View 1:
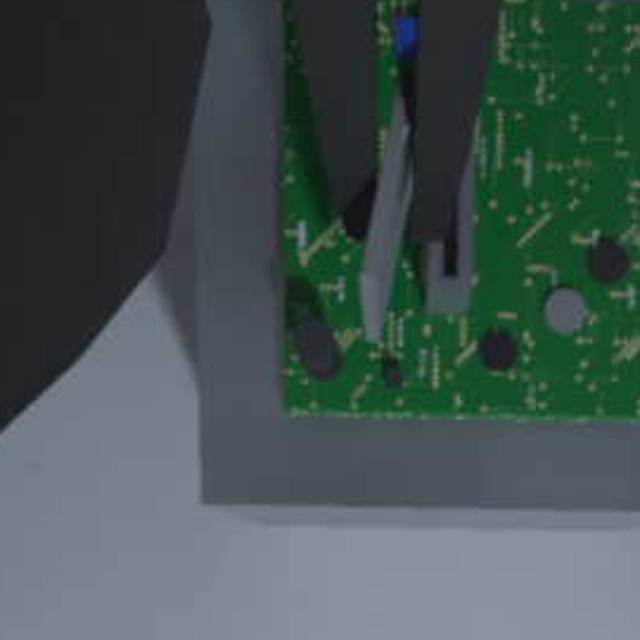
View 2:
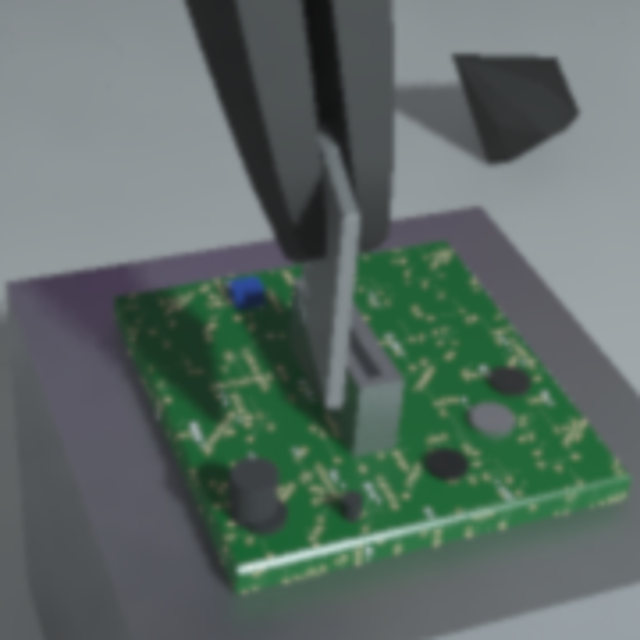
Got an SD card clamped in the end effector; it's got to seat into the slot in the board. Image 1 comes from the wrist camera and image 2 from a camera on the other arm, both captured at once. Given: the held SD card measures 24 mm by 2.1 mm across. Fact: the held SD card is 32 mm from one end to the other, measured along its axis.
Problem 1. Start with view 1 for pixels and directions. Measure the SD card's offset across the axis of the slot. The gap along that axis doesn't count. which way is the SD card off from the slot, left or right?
left
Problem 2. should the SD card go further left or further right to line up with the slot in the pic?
further right
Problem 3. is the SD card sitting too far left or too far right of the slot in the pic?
too far left
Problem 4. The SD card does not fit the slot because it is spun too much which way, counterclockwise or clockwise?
clockwise
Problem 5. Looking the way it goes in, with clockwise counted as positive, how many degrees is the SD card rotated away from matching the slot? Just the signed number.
+12
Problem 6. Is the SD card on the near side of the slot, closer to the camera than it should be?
Yes
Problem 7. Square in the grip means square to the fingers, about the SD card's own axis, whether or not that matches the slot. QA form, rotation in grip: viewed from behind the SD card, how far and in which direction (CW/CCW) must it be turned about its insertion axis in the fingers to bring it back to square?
12° CCW
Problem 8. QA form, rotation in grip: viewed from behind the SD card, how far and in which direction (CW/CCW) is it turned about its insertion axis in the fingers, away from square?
12° CW
